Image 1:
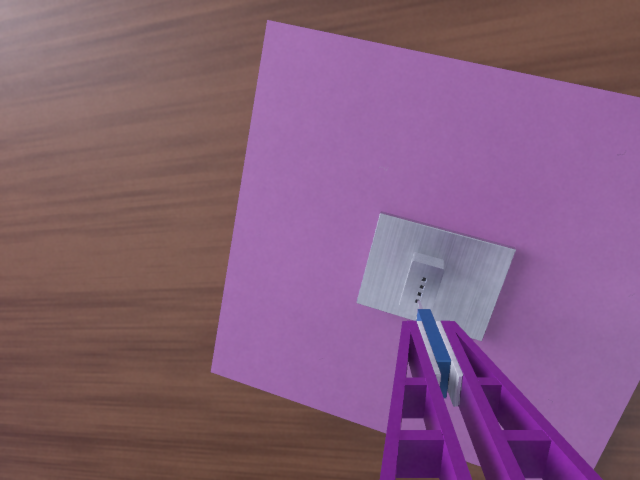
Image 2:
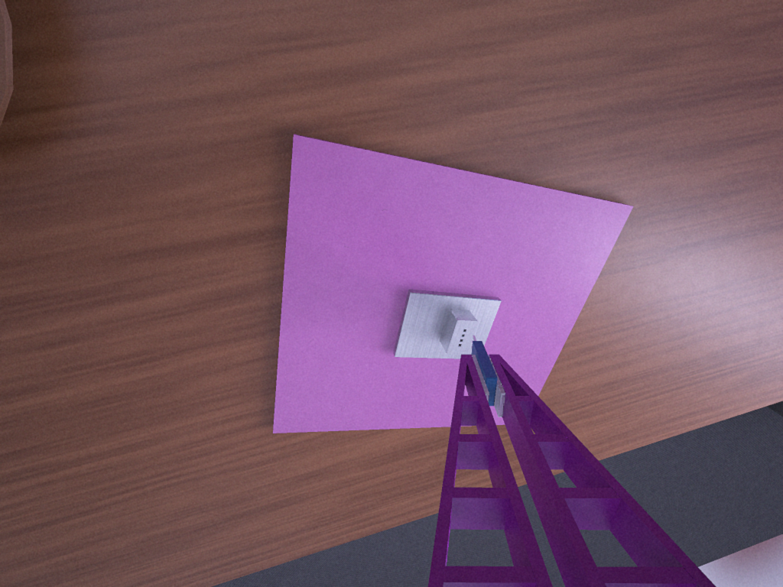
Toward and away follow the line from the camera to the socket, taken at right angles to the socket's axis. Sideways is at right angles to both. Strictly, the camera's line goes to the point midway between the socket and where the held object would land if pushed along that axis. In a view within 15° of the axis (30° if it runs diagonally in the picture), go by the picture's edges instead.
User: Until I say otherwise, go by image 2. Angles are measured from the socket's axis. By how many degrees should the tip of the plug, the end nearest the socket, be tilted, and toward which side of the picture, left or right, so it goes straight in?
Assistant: 8° to the left
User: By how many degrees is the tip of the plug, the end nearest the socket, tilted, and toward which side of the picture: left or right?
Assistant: 8° to the right
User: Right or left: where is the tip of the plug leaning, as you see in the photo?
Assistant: right
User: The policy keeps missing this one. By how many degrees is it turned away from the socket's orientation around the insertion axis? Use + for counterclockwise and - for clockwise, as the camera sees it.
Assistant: 12°
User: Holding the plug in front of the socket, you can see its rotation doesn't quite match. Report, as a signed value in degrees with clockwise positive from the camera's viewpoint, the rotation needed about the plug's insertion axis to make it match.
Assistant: +12 degrees
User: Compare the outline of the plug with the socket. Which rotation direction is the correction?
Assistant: Clockwise
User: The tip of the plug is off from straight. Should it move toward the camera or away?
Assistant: toward
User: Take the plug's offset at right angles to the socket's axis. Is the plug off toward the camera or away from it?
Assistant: toward
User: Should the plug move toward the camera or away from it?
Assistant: away
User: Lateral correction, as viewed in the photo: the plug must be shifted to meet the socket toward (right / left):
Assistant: Left
